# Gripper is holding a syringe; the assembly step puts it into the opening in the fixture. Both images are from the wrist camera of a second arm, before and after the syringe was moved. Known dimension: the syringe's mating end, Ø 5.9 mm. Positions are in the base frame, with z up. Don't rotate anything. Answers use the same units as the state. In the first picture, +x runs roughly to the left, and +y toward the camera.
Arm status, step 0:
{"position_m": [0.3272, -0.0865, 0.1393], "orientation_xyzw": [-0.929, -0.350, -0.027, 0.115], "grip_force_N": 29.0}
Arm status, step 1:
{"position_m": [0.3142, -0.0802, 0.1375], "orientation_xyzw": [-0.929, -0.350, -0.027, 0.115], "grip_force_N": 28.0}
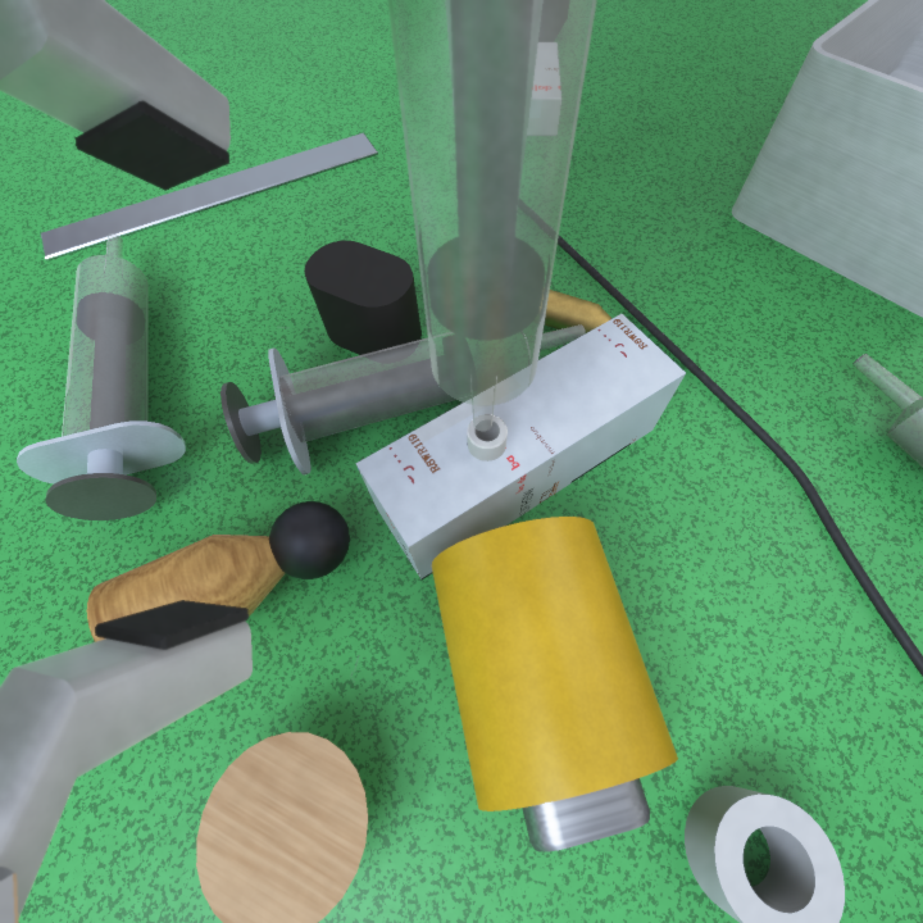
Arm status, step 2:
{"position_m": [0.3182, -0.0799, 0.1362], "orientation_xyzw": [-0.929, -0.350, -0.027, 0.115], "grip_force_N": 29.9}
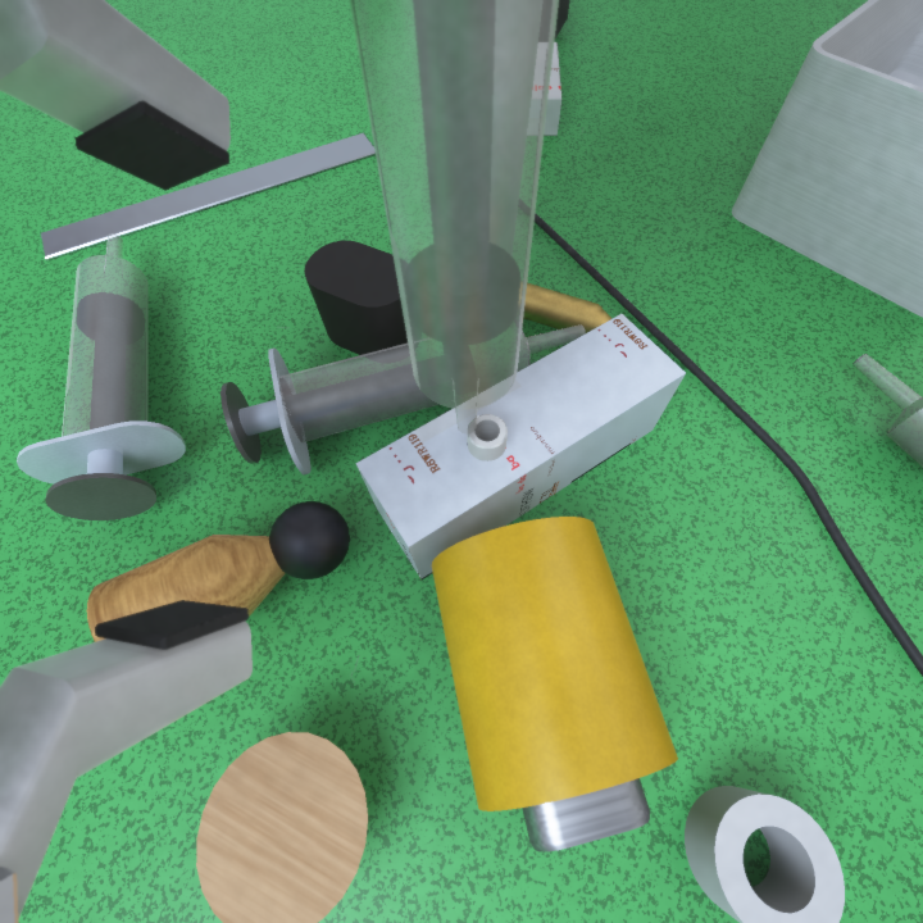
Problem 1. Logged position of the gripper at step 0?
[0.3272, -0.0865, 0.1393]
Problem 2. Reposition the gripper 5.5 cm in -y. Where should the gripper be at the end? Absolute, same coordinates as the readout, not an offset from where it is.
[0.3182, -0.1349, 0.1362]
